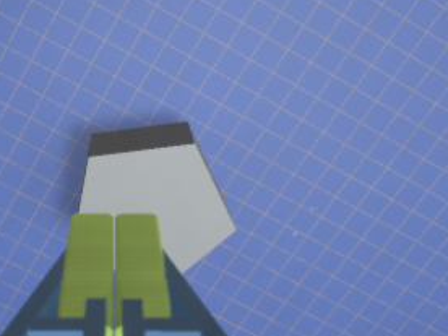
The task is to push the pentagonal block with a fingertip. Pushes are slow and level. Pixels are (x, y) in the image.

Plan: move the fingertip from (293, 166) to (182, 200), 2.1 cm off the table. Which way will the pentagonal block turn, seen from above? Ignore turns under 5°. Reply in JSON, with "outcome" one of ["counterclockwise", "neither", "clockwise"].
{"outcome": "neither"}

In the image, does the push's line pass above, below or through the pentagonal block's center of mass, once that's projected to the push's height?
Through it

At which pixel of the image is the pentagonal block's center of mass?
(148, 201)

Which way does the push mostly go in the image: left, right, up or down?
left
